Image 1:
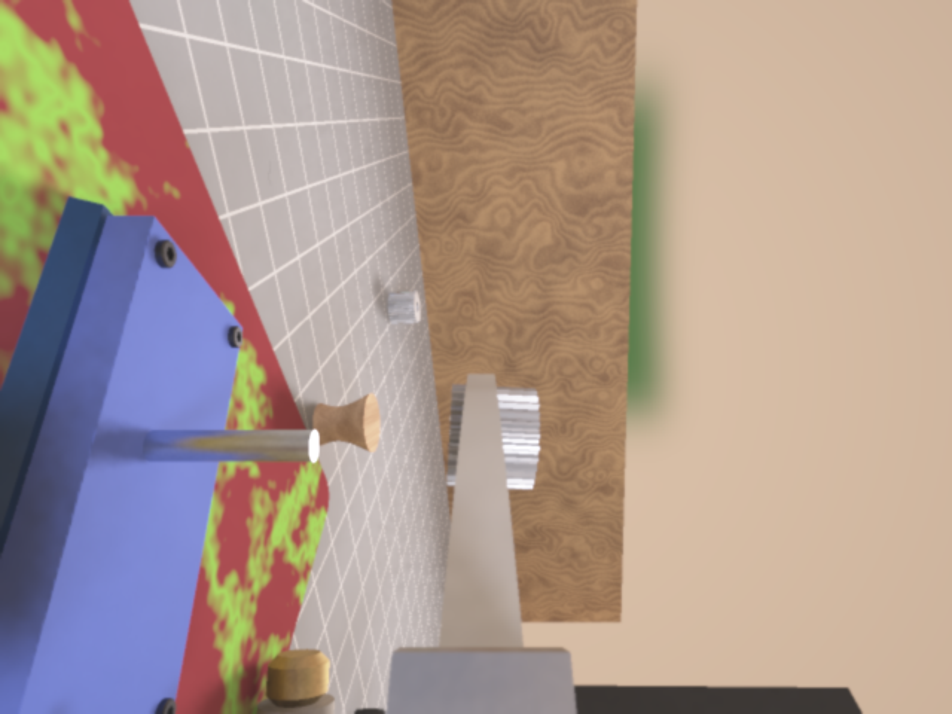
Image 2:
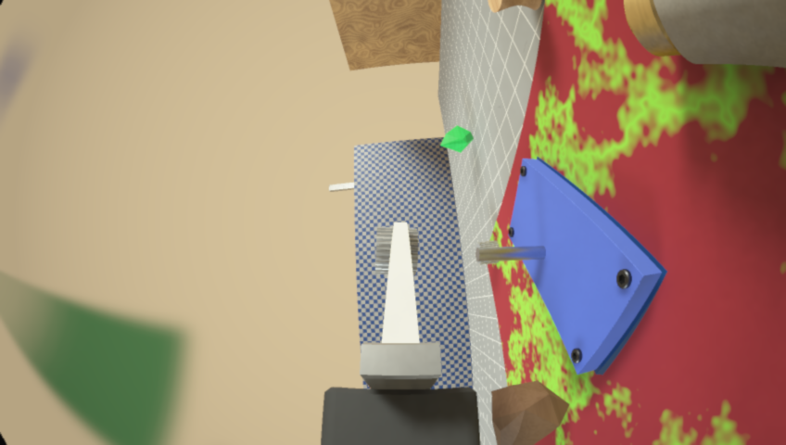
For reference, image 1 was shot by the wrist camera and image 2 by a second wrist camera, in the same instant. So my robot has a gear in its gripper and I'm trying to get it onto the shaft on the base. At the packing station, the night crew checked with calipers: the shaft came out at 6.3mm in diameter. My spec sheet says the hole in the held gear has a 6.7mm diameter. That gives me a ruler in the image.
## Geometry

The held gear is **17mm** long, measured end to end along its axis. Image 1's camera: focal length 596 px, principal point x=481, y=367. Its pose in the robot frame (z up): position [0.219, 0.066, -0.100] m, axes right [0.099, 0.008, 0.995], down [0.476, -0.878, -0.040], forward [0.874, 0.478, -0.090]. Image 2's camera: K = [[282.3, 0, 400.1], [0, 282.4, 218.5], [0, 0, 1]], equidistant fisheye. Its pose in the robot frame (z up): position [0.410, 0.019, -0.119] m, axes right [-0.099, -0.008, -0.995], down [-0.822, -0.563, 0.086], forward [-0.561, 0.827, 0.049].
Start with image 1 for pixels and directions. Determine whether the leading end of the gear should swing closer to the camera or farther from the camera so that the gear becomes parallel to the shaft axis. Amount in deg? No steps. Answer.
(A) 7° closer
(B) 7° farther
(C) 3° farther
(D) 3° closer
C
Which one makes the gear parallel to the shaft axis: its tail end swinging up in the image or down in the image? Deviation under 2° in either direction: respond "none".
up
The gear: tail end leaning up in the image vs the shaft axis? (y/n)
no
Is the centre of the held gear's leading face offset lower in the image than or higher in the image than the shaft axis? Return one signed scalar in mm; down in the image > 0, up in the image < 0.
-2.3
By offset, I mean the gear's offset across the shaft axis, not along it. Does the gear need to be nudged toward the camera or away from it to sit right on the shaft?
Toward it
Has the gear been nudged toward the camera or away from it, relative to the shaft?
Away from it
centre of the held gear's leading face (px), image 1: x=449, y=434
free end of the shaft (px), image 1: x=314, y=446
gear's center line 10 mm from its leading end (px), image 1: x=498, y=436
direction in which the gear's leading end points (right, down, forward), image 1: [-1.00, -0.05, -0.05]
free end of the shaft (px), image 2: x=477, y=254
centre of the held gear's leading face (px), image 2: x=415, y=251
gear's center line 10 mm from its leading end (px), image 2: x=392, y=251
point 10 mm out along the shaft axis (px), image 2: x=455, y=255
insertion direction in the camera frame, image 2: [1.00, 0.00, 0.00]
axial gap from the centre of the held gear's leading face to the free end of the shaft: 27.0 mm
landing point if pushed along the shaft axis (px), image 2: x=476, y=251
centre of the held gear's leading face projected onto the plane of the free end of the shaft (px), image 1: x=315, y=434
